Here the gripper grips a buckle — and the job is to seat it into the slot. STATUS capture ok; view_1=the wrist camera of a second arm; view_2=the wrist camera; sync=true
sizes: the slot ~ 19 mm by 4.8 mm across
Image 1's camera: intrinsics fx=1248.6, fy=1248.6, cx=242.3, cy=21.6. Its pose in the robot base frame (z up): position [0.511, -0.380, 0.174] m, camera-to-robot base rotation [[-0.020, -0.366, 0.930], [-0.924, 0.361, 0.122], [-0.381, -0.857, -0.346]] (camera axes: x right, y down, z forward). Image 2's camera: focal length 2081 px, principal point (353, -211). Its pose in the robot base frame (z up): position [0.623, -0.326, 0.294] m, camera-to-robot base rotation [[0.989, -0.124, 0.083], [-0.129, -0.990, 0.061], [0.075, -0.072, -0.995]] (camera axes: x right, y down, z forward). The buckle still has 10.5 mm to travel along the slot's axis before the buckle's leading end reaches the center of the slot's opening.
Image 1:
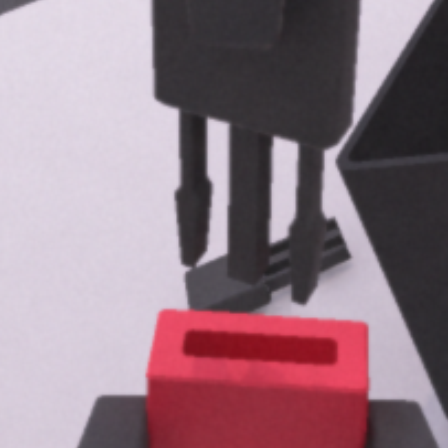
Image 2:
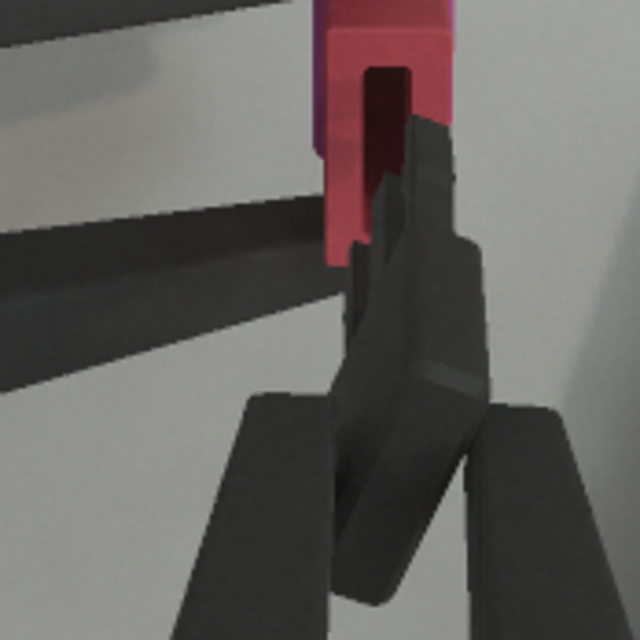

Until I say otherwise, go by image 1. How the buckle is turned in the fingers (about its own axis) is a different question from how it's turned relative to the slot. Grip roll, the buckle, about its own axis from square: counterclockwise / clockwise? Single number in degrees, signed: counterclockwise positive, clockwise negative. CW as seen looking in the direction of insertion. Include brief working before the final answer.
Across its tip, its midline runs from (187, 254) to (311, 295)
Square in the fingers, that would run from (180, 268) to (317, 280)
So it's rolled about 19° clockwise
Answer: -19

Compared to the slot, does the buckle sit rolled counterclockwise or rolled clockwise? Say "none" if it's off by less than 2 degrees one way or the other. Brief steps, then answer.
Across its tip, its midline runs from (187, 254) to (311, 295)
Matched to the slot, that would run from (180, 270) to (317, 278)
So it's rolled about 21° clockwise
Answer: clockwise

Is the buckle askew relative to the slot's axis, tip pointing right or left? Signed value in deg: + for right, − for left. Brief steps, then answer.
Tip at (248, 274)
30 mm back along its center line: (252, 60)
If it were straight, that would be at (252, 56)
The difference has a component of 0.2 px right
At about 9.27 px/mm, that's 0.2 / 9.27 = 0.0 mm
Its back end leans asin(0.0 / 30) = 0° that way
Answer: 0

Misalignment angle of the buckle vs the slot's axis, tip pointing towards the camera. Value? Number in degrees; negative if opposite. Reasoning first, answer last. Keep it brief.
Tip at (248, 274)
30 mm back along its center line: (252, 60)
If it were straight, that would be at (252, 56)
The difference has a component of 3.1 px closer to the camera
At about 4.64 px/mm, that's 3.1 / 4.64 = 0.7 mm
Its back end leans asin(0.7 / 30) = 1° that way, so its tip points farther from the camera
Answer: -1

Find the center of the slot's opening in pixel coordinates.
(260, 347)

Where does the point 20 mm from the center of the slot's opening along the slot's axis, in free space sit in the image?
(263, 215)

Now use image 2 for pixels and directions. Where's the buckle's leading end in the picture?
(398, 191)

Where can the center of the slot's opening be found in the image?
(386, 152)

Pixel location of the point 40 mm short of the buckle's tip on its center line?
(397, 464)

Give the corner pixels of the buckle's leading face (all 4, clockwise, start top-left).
(411, 112), (451, 127), (386, 269), (346, 254)

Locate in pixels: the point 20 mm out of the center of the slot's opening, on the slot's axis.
(390, 262)

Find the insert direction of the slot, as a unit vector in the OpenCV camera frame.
[0.00, -0.33, 0.94]

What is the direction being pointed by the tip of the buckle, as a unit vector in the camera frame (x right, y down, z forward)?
[0.02, -0.33, 0.94]

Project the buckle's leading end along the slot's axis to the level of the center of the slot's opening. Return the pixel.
(396, 137)

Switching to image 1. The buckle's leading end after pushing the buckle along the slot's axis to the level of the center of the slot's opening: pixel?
(247, 341)
